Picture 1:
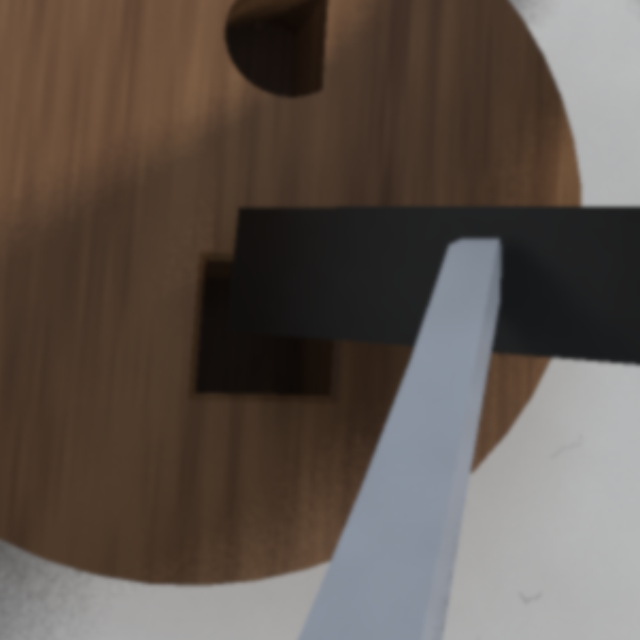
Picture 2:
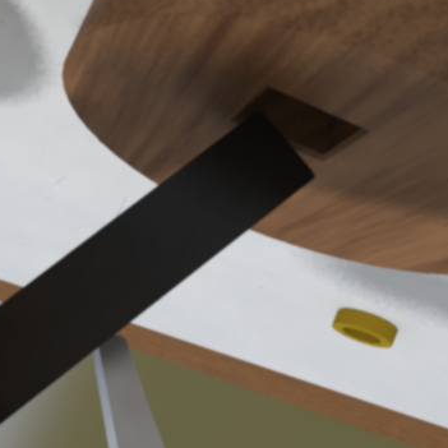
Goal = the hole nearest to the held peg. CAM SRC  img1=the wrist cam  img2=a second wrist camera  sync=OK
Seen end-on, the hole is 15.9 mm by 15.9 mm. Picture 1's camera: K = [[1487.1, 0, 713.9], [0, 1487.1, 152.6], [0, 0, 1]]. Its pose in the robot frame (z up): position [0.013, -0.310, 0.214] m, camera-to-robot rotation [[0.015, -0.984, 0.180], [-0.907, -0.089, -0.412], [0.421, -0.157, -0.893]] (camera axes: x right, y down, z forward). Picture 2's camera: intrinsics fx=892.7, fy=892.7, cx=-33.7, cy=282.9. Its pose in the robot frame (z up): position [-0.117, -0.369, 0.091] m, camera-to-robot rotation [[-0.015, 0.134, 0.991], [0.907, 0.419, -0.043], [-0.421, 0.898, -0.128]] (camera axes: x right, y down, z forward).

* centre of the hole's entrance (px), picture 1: x=269, y=328
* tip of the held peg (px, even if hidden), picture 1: x=279, y=272
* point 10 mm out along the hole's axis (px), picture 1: x=282, y=323
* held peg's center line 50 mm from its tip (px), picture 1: x=587, y=285
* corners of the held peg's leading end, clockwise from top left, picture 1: x=239, y=214, x=327, y=225, x=317, y=328, x=228, y=323
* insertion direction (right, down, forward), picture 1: [-0.42, 0.16, 0.89]
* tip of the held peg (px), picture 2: x=272, y=155
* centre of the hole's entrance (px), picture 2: x=296, y=125
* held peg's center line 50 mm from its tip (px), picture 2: x=45, y=330
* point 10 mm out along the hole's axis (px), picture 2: x=273, y=179
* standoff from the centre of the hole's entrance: 3.6 mm
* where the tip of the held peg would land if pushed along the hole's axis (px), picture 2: x=280, y=136
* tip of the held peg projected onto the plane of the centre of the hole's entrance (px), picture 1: x=275, y=275
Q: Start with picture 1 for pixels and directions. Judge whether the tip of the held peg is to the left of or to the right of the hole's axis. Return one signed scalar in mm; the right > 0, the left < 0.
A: 0.3
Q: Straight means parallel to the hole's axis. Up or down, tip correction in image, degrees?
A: Down 5°
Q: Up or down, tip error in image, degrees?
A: Up 5°
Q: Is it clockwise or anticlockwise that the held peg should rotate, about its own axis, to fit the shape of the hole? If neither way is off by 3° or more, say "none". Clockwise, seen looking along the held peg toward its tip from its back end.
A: none
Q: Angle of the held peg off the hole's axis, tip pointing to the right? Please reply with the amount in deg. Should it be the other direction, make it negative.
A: -28
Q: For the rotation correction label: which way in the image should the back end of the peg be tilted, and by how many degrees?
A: Left, 28°
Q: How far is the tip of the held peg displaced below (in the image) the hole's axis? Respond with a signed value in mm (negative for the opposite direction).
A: -6.5
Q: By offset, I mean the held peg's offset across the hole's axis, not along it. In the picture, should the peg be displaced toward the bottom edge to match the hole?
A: Yes
